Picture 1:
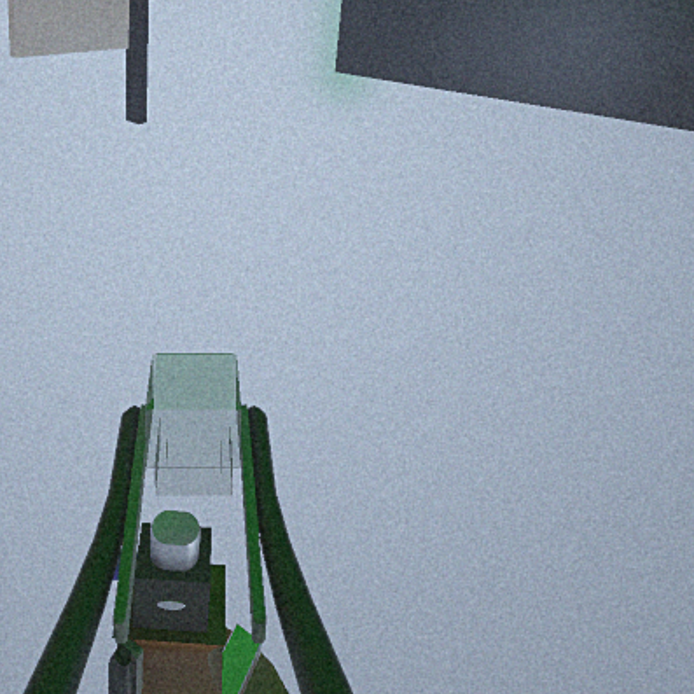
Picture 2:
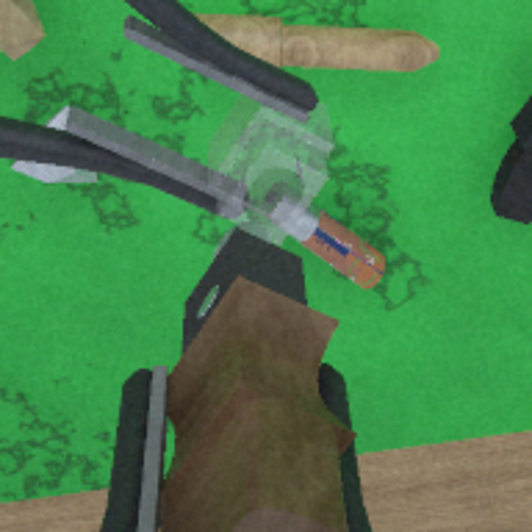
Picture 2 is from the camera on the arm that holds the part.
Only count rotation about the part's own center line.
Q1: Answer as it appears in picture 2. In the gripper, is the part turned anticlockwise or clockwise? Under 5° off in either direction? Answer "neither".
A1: Clockwise
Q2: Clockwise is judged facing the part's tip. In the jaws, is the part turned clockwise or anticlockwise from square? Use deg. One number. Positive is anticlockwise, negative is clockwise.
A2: 31
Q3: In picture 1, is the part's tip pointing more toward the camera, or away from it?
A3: Toward
